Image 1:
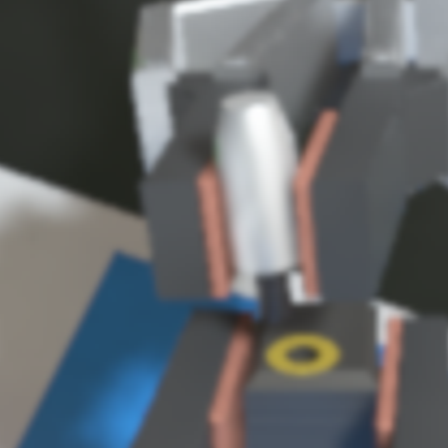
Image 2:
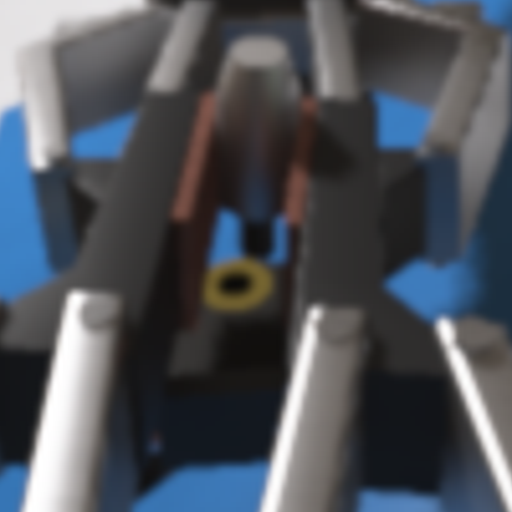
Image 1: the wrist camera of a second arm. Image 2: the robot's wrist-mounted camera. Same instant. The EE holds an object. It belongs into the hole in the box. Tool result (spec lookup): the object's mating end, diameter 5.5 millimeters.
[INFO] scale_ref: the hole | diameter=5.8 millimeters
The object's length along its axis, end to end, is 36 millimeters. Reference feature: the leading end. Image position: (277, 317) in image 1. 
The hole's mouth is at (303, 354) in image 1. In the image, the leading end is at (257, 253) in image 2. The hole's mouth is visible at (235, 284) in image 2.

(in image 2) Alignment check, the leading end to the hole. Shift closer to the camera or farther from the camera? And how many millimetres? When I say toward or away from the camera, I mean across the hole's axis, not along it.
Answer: farther, 0.9 mm
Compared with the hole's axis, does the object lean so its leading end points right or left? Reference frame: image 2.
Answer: left
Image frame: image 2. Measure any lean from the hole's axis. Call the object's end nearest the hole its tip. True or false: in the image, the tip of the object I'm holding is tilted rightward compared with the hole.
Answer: False
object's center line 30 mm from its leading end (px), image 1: (253, 139)
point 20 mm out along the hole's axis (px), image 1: (300, 240)
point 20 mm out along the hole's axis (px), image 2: (222, 180)
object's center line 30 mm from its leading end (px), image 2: (258, 87)
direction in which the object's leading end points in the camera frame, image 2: [-0.01, 0.87, 0.50]
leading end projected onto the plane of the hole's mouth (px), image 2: (260, 285)
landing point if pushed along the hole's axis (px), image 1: (278, 352)
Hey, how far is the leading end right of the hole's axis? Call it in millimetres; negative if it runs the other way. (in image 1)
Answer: -3.8
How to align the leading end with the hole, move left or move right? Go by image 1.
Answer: right
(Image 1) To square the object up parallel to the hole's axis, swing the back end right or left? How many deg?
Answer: right, 5 degrees
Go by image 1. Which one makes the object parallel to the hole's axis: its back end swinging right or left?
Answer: right
